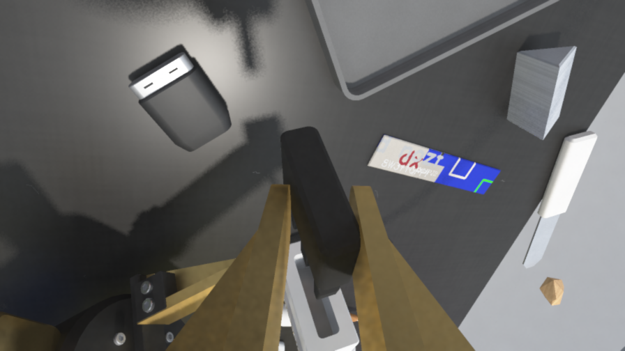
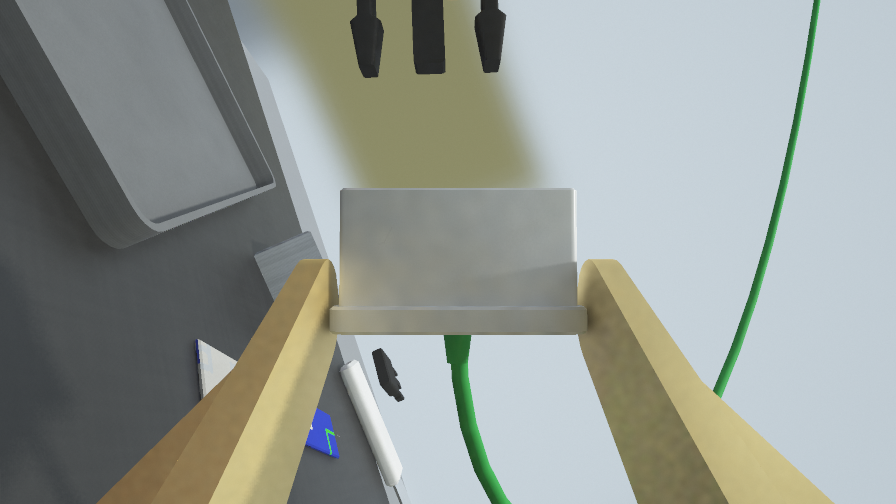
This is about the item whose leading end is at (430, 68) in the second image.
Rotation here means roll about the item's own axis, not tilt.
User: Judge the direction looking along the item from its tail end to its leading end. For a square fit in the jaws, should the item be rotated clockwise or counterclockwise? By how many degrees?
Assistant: Clockwise, 19°

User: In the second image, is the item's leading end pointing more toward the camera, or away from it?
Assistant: Toward

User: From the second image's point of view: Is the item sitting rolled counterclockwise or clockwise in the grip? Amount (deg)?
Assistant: Clockwise, 19°
